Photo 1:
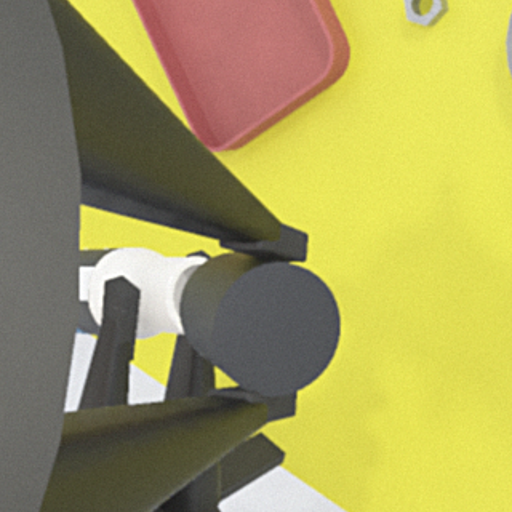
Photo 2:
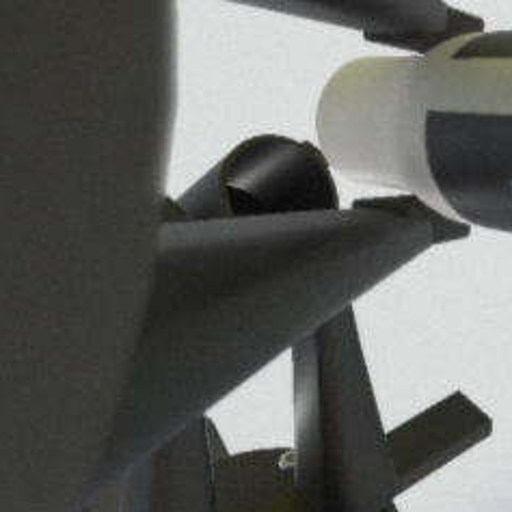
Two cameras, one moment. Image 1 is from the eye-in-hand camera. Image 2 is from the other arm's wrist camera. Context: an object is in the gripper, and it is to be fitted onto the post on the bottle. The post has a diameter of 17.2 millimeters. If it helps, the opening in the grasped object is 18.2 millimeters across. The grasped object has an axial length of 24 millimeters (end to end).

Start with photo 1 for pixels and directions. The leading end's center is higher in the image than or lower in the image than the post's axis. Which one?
lower

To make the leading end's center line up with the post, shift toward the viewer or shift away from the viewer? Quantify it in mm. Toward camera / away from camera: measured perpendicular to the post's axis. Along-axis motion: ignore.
13 mm away

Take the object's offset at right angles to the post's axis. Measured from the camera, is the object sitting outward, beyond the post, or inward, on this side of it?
Inward

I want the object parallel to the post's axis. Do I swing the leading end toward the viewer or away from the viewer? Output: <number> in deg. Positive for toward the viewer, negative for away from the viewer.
24

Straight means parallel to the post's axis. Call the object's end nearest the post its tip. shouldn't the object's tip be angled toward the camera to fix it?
yes

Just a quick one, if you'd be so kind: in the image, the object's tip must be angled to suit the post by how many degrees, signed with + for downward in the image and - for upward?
+7°

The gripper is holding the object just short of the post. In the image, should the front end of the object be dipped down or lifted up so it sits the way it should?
down
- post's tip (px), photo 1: (199, 296)
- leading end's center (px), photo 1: (234, 308)
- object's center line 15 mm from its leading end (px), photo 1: (260, 321)
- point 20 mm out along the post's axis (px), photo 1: (261, 298)
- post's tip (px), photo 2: (370, 120)
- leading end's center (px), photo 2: (282, 194)
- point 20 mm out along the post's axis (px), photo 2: (296, 115)
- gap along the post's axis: 27 mm
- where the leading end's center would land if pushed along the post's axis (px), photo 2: (376, 213)
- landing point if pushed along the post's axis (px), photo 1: (150, 303)
